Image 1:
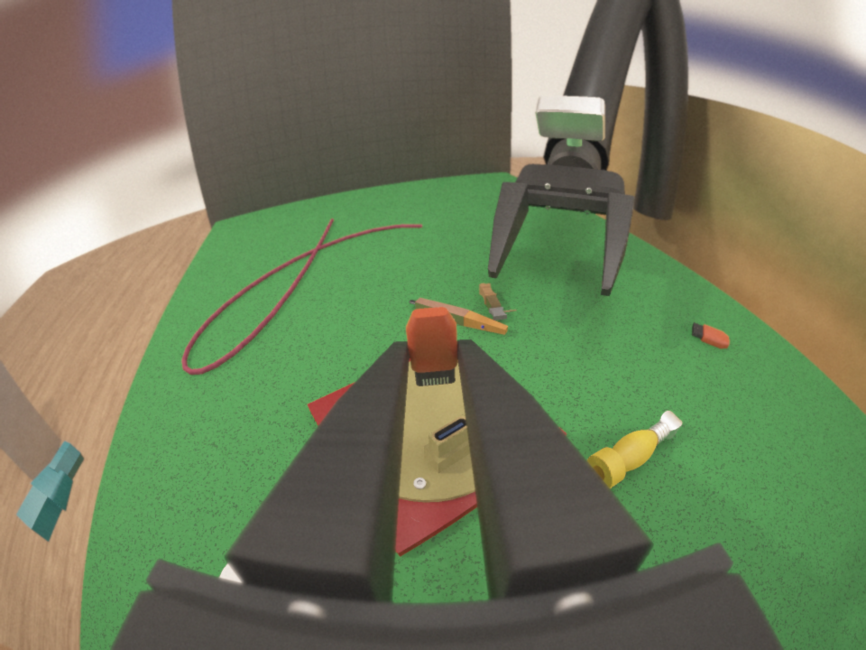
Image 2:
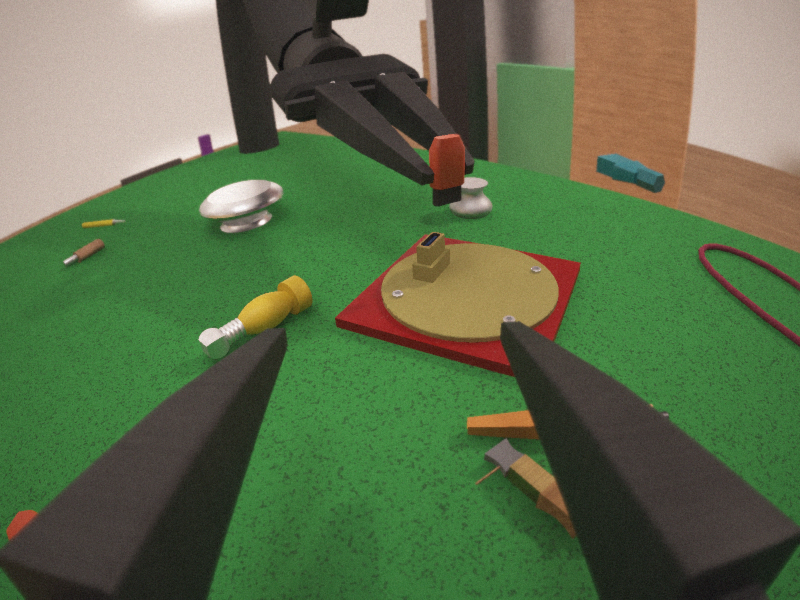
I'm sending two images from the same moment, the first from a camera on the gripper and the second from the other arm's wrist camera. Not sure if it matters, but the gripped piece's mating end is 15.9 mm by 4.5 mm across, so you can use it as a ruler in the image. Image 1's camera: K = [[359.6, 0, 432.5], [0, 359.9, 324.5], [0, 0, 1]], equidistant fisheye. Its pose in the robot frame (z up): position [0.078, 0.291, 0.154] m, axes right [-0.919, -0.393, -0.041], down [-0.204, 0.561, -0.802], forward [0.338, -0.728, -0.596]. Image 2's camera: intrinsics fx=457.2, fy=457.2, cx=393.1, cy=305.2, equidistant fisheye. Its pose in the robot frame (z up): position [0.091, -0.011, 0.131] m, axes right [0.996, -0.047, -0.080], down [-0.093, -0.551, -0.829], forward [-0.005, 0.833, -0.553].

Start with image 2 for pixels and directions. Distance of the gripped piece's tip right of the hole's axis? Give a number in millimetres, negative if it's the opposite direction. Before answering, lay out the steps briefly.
Bottom at [447, 202], hole at [430, 239]
Gap along the axis ≈ 21.9 mm
Pushed straight in, it lands at [448, 242]
Its miss has a component of 17.5 px right
Scale that way ≈ 1.94 px/mm
Offset = 17.5 / 1.94 = 9.0 mm
Answer: +9.0

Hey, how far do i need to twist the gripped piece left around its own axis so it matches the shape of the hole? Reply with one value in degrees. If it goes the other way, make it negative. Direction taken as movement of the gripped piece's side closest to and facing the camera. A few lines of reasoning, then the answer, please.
Across its bottom, its midline runs from [433, 205] to [460, 199]
Matched to the hole, that would run from [440, 208] to [453, 197]
So it's rolled about 31° left
Answer: -31

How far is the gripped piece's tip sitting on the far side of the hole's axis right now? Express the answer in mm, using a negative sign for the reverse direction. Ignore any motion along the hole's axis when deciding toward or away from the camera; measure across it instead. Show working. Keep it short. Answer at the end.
Image 2: bottom at [447, 202], hole at [430, 239]
Image 1: bottom at [435, 381], hole at [451, 429]
Let g be the gap along the axis, d the offset away from image 2's camera, and s the offset to the right in image 2
s ≈ 9.1 mm
In image 2 it looks 17.9 mm out along the axis: 0.9 g + 0.43 d - 0.01 s = 17.9
In image 1 it looks 19.3 mm out along the axis: 0.6 g - 0.71 d + 0.38 s = 19.3
Solving: g = 21.8 mm, d = -3.9 mm
Answer: -3.9

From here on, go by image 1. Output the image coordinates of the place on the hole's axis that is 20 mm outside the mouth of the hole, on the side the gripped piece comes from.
[450, 398]

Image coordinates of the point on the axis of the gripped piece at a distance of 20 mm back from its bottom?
[432, 342]

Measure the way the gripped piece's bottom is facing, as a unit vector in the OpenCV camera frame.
[0.06, 0.82, 0.57]

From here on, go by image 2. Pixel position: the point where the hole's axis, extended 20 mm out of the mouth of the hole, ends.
[428, 203]

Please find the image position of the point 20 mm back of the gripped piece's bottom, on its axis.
[447, 163]

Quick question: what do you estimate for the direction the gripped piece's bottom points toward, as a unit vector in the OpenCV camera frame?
[0.05, 0.82, 0.57]

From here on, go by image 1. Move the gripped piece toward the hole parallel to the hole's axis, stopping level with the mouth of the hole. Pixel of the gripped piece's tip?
[437, 415]

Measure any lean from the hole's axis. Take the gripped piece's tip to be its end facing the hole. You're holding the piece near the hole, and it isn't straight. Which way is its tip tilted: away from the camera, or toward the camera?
toward
